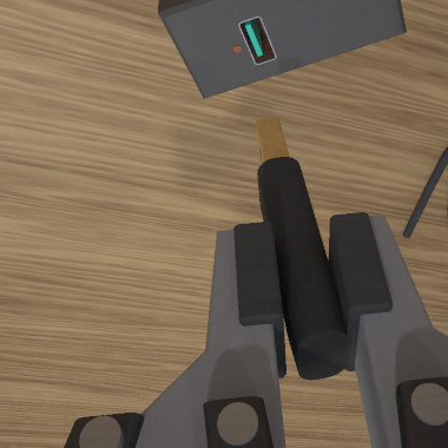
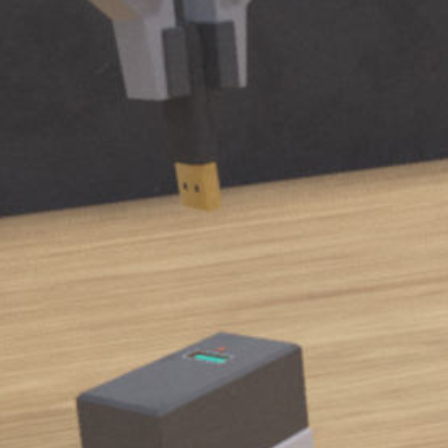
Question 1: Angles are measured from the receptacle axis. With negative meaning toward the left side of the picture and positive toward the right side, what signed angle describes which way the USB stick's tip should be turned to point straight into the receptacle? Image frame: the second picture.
-2.9°

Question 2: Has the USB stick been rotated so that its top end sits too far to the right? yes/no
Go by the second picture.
no

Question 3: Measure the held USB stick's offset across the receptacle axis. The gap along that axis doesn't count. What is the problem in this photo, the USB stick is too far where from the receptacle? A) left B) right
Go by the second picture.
B

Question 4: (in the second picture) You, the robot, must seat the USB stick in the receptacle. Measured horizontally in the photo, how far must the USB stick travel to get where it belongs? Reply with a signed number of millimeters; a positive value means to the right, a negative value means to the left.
-2.5 mm

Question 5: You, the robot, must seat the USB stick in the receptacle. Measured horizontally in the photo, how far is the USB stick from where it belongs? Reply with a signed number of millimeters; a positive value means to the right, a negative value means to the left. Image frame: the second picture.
+2.5 mm

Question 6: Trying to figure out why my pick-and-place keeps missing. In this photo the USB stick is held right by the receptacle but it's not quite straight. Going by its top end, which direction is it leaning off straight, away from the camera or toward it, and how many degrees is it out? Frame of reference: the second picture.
Toward the camera, 3.4°

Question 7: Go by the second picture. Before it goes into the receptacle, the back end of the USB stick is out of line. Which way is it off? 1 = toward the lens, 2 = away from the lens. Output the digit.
1

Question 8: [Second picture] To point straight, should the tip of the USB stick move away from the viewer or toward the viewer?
toward

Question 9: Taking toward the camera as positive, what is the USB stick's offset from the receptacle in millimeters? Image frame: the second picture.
2.4 mm

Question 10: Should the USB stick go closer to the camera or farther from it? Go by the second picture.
Farther

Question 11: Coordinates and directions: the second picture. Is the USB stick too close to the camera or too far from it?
Too close
